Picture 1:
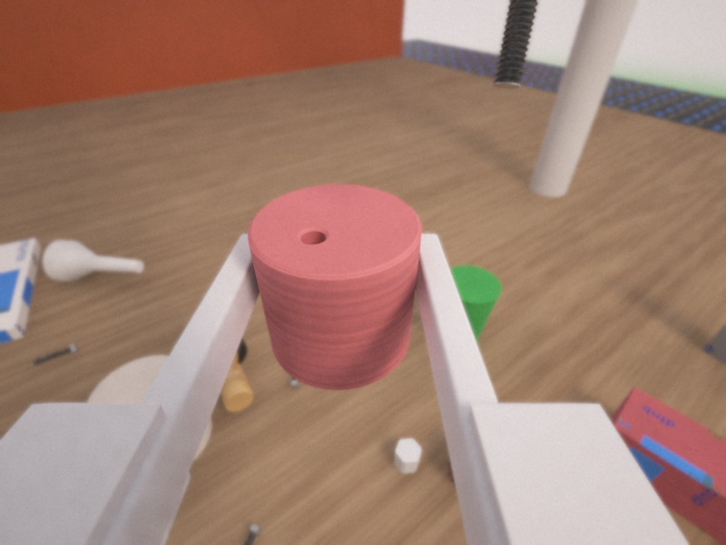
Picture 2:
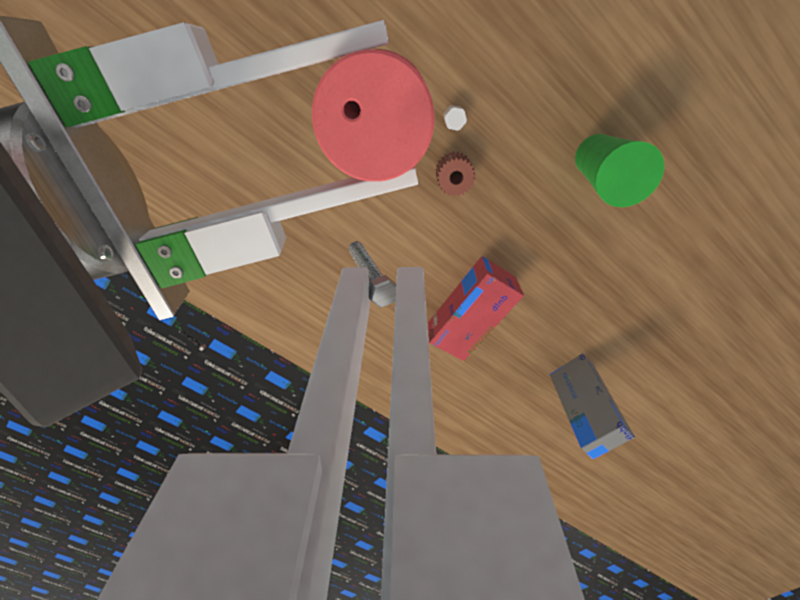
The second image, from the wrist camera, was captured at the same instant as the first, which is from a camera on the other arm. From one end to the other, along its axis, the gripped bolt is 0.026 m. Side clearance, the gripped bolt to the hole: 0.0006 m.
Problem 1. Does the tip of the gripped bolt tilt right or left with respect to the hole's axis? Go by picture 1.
Left
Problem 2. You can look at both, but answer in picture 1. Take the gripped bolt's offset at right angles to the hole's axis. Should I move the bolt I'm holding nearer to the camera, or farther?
I should move it farther.
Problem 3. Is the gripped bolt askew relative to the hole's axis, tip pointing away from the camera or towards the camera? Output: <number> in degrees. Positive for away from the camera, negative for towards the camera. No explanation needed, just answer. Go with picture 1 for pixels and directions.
-20
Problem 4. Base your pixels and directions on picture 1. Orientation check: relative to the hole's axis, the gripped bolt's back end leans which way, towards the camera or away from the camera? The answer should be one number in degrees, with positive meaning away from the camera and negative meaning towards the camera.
20
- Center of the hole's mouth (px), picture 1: (313, 235)
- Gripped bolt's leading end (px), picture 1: (506, 86)
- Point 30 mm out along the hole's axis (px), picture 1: (296, 68)
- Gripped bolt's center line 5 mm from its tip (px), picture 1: (514, 47)
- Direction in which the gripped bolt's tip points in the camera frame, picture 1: [-0.10, 0.94, 0.33]
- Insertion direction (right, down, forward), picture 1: [0.00, 0.78, 0.63]
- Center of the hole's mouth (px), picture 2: (351, 110)
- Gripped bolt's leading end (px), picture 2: (355, 247)
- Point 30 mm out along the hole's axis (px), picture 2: (337, 126)
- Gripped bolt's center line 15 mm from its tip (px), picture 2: (371, 272)
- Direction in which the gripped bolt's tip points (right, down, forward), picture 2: [-0.34, -0.50, 0.80]
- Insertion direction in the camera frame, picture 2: [0.02, -0.51, 0.86]
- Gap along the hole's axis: 28.6 mm
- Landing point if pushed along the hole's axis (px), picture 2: (364, 212)
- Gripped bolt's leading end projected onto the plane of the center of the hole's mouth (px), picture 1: (471, 248)
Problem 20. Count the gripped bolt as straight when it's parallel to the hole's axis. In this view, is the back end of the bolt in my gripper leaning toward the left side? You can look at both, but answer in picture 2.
No
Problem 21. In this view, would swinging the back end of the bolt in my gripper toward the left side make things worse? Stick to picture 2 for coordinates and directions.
No
